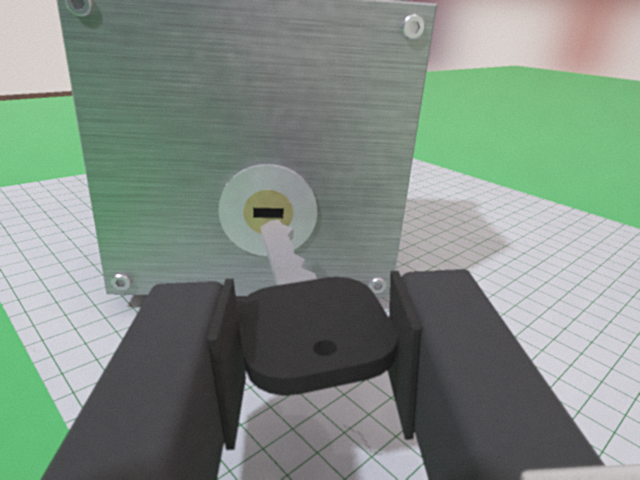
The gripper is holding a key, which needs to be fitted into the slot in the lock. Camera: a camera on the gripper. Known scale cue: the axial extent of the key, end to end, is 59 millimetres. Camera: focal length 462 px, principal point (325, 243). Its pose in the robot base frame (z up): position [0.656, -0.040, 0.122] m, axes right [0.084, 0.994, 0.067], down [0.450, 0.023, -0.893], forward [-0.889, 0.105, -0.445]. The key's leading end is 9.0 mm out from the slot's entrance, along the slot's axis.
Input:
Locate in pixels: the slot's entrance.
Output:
(268, 213)
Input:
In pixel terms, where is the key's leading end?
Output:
(274, 224)
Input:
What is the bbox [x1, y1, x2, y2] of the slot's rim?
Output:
[253, 207, 283, 218]
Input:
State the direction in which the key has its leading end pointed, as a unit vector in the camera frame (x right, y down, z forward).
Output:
[-0.25, -0.45, 0.86]
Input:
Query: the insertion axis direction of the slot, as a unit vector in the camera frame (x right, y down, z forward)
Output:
[-0.08, -0.45, 0.89]
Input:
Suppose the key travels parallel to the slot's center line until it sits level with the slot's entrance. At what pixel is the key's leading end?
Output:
(275, 211)
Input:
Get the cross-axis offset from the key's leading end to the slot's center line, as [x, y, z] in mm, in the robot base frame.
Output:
[0.0, -1.9, -0.4]
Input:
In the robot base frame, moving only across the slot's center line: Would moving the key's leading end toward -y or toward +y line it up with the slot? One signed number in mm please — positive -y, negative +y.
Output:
1.9
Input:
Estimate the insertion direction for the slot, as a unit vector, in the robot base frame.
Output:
[-1.00, 0.00, 0.00]
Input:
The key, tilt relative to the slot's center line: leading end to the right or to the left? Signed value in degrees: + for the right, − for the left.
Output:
-9.9
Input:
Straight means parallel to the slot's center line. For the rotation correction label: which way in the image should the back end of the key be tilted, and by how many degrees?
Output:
Left, 9.9°
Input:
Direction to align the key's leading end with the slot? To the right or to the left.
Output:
Left
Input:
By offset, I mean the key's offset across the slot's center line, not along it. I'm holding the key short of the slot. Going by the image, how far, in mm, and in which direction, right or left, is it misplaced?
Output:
1.9 mm, right
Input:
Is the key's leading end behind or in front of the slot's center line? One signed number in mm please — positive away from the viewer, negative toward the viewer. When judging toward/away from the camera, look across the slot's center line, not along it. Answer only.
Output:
-0.5
